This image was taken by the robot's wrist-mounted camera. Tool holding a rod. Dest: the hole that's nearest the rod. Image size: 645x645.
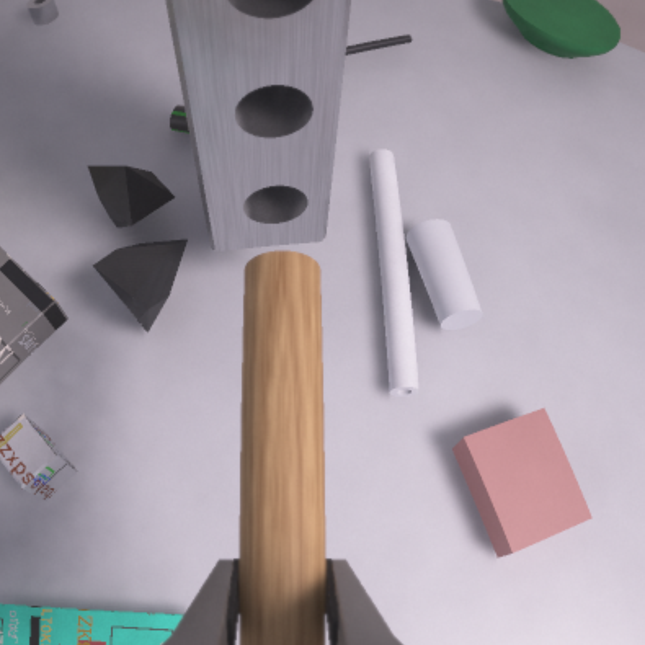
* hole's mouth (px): [274, 112]
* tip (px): [282, 271]
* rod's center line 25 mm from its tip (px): [282, 369]
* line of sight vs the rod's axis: 58 degrees
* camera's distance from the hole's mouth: 18.3 cm
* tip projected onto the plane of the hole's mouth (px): [260, 113]
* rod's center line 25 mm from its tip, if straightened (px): [295, 368]
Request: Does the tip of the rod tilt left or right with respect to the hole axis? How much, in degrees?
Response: right, 6 degrees
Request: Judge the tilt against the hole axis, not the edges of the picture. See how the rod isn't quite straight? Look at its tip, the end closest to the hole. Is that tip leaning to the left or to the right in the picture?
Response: Right
